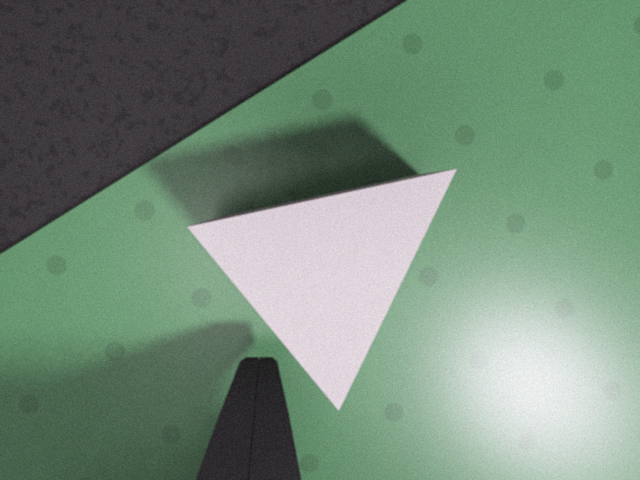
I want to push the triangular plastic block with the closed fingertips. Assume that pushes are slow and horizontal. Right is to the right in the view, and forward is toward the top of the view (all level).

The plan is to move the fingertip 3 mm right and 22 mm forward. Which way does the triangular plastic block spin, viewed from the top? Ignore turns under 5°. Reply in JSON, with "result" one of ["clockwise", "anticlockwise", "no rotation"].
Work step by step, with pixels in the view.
The push goes from (259, 362) to (270, 275).
In the view, it goes mostly up.
The center of mass is at (324, 259).
The push's line passes left of the center of mass.
Pushing up, left of the center of mass, turns it clockwise.
Answer: {"result": "clockwise"}
